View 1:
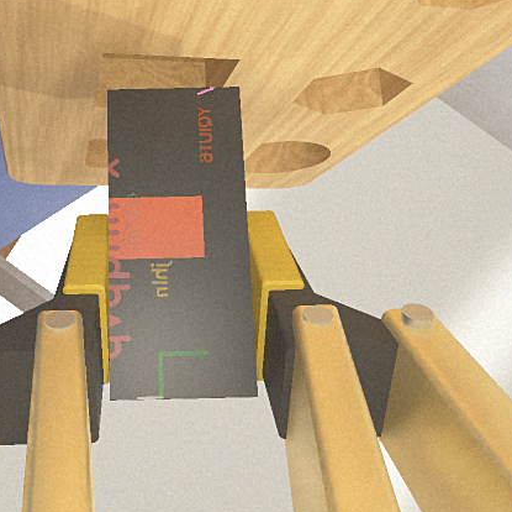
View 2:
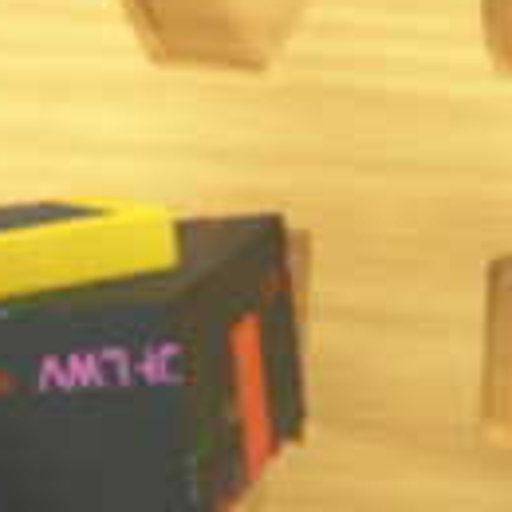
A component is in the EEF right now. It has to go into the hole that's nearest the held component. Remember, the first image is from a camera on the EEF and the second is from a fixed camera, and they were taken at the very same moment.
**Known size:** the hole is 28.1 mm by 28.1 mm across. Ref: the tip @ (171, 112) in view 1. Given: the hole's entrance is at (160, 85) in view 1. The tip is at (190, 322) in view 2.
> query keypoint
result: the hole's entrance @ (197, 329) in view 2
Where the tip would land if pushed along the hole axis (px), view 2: (201, 313)
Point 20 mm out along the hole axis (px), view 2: (160, 362)
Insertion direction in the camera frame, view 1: [-0.02, -0.97, 0.23]
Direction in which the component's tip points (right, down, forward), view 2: [-0.02, -0.21, 0.98]
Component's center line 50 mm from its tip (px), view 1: (178, 344)

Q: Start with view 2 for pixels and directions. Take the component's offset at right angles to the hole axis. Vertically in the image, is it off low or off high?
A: High

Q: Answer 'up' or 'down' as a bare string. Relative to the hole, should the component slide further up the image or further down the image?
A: down
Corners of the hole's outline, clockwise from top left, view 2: (90, 212), (311, 231), (302, 444), (84, 426)

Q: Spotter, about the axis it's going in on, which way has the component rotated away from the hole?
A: Counterclockwise
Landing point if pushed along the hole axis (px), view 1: (170, 86)
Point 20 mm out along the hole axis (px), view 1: (163, 172)
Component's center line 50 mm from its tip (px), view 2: (85, 411)
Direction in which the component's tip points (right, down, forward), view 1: [-0.02, -0.97, 0.23]
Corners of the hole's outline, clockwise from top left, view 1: (102, 52), (240, 59), (207, 111), (92, 107)
